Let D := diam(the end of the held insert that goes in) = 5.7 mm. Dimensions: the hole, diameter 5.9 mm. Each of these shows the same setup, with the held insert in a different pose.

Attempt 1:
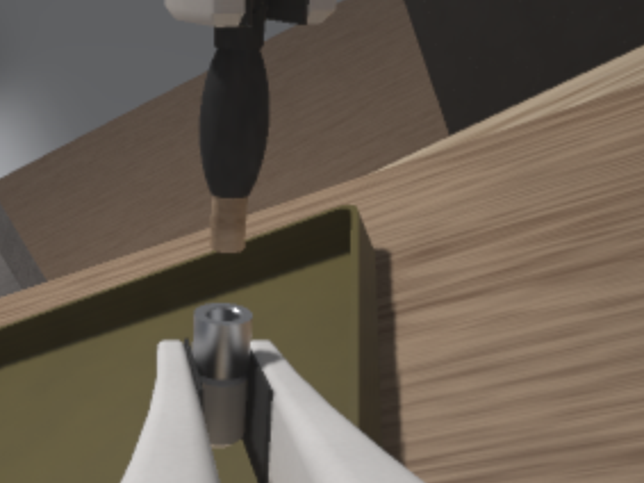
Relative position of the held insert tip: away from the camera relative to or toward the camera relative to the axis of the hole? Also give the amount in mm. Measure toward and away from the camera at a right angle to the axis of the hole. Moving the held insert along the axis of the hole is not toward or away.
0.0 mm

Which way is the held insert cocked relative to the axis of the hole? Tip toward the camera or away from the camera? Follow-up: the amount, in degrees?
0°
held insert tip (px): (226, 247)
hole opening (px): (223, 313)
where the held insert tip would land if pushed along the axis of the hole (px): (223, 313)

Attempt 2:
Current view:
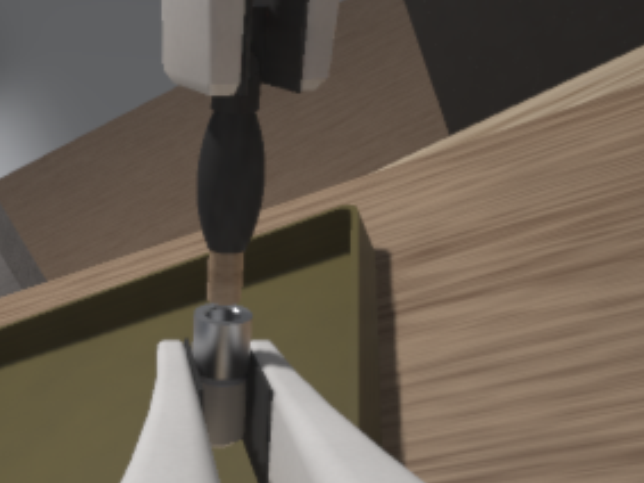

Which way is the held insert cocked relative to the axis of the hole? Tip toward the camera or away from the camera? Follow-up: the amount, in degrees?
0°
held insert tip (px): (223, 299)
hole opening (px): (223, 313)
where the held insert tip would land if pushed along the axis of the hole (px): (223, 313)

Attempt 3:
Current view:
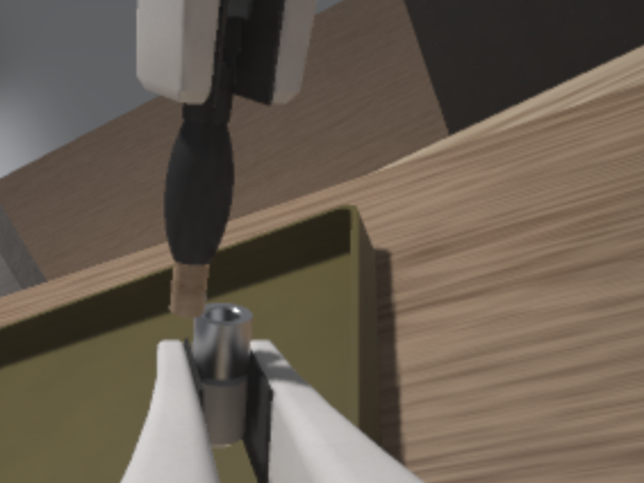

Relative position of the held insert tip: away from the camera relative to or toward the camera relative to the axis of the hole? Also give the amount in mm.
toward, 3.4 mm

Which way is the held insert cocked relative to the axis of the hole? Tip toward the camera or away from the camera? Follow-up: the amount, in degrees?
toward, 2°
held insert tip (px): (186, 311)
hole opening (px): (223, 313)
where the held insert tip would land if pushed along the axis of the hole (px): (186, 319)

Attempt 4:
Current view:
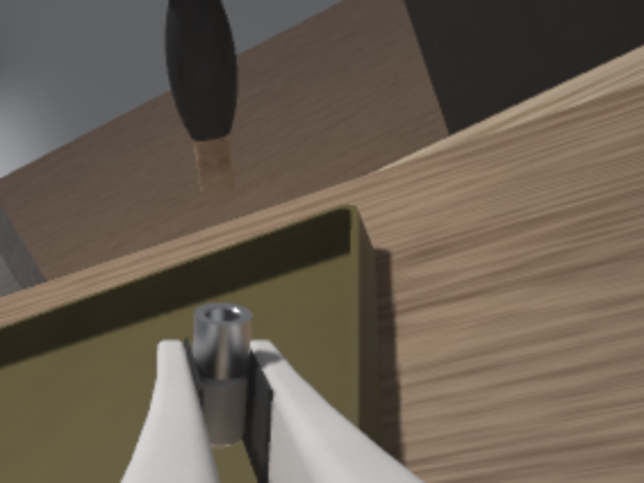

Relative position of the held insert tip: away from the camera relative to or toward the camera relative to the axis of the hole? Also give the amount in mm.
away, 4.3 mm

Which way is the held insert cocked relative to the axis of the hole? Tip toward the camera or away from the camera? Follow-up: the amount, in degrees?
away, 4°
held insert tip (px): (217, 188)
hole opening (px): (223, 313)
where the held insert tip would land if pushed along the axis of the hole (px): (211, 303)

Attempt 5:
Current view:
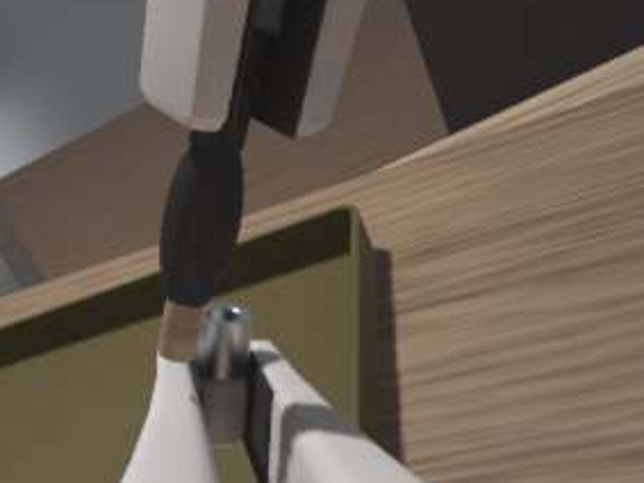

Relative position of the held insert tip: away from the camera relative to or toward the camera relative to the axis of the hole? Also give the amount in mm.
toward, 21.6 mm

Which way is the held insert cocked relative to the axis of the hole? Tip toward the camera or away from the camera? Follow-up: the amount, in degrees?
away, 1°
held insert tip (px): (176, 354)
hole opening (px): (223, 313)
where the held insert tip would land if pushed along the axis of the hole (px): (175, 368)

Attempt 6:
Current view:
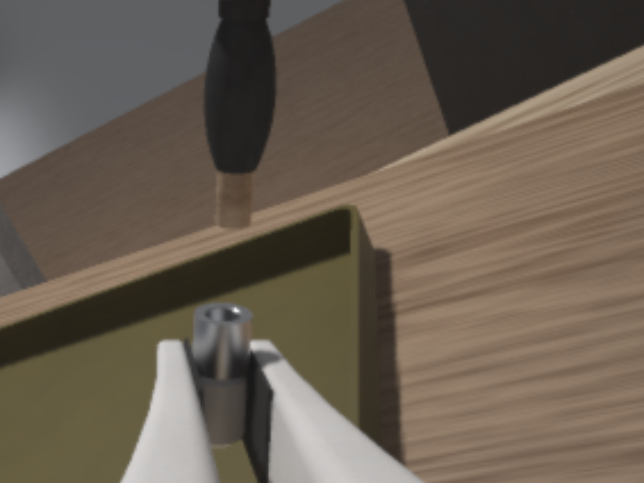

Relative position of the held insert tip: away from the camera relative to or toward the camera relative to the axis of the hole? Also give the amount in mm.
toward, 1.0 mm

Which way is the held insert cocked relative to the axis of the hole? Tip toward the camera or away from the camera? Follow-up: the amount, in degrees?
away, 3°
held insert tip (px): (233, 223)
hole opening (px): (223, 313)
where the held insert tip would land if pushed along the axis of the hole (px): (227, 316)
